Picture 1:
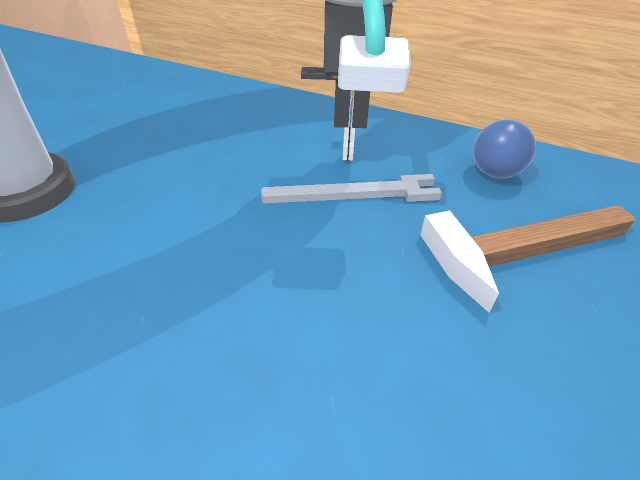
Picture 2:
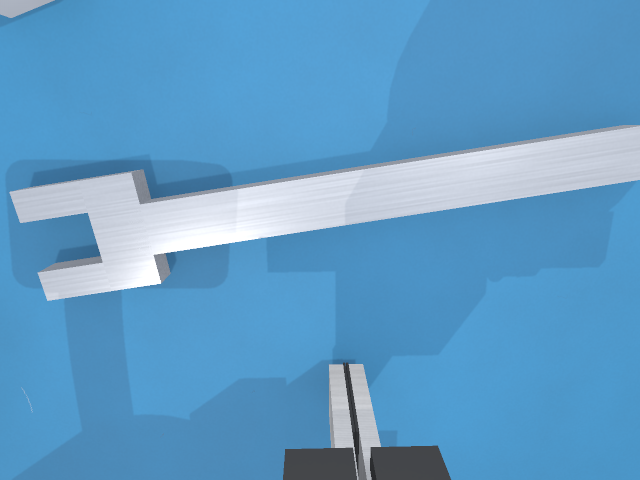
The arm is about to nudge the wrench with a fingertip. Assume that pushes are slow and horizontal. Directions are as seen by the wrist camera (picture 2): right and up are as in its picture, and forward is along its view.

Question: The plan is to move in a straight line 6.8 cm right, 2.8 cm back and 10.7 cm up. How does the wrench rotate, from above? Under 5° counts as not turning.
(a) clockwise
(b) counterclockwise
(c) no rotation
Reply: b

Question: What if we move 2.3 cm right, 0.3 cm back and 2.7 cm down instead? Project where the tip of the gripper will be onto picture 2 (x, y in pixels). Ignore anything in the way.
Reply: (420, 476)
